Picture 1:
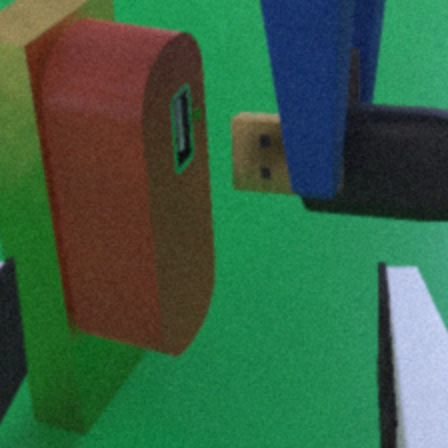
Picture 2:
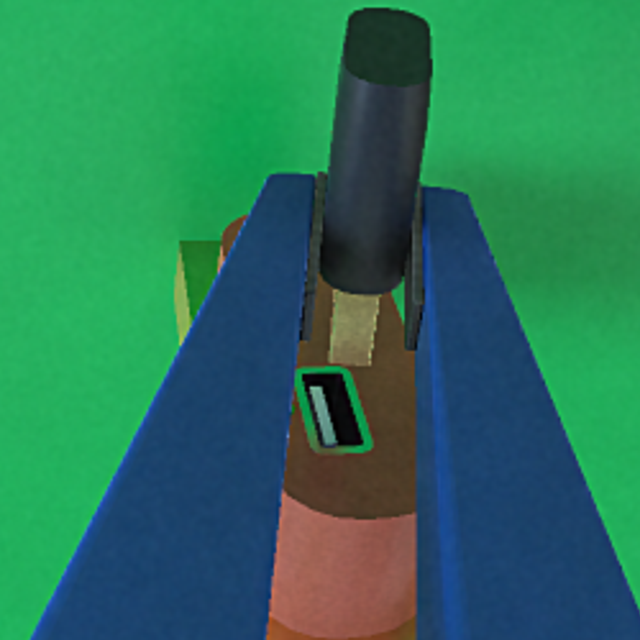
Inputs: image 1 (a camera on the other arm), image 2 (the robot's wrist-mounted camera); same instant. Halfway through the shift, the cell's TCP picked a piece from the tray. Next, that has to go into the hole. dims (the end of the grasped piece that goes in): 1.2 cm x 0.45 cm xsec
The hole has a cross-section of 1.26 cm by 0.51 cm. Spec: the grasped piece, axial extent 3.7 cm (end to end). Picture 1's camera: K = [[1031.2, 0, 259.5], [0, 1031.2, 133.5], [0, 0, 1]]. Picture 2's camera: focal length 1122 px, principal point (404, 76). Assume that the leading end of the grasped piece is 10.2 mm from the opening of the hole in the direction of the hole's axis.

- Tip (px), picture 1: (236, 150)
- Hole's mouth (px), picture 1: (182, 128)
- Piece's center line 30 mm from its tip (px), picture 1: (421, 164)
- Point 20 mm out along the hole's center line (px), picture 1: (296, 149)
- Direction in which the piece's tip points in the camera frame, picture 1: [-0.94, -0.06, 0.33]
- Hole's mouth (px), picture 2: (331, 408)
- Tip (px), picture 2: (350, 328)
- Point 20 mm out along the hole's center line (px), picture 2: (356, 264)
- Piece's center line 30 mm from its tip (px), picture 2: (380, 105)
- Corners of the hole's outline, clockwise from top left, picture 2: (300, 373), (341, 372), (364, 445), (320, 448)
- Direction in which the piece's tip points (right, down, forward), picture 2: [-0.12, 0.86, 0.49]
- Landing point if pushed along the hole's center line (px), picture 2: (338, 399)
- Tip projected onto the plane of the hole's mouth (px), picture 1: (179, 140)
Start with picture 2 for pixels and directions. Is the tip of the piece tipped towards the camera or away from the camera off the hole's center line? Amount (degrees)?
Away, 6°
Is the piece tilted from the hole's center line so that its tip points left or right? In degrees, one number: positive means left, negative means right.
-2
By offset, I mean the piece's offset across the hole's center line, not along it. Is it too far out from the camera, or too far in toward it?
Too far out from the camera, 1.8 mm.
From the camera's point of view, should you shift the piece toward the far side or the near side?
The near side
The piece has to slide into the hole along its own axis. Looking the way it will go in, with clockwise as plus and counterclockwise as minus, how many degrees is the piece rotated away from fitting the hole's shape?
+14°
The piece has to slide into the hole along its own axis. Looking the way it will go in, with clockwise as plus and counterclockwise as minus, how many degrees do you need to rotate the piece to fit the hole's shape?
-14°
